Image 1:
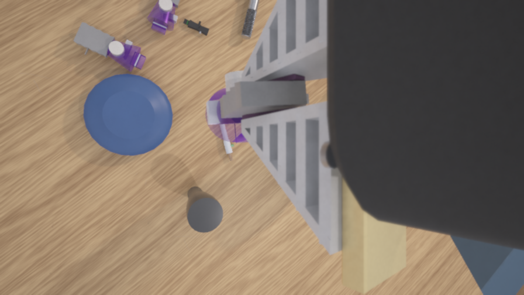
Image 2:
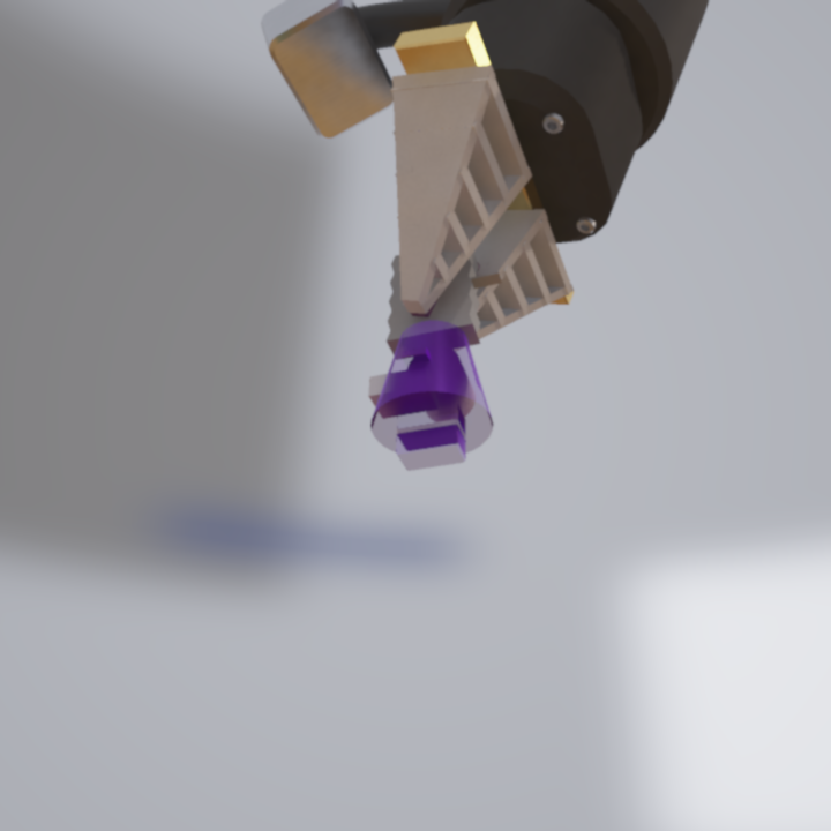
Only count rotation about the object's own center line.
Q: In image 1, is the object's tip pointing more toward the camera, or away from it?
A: away
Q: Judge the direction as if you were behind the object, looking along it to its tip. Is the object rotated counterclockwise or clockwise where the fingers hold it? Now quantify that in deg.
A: counterclockwise, 5°
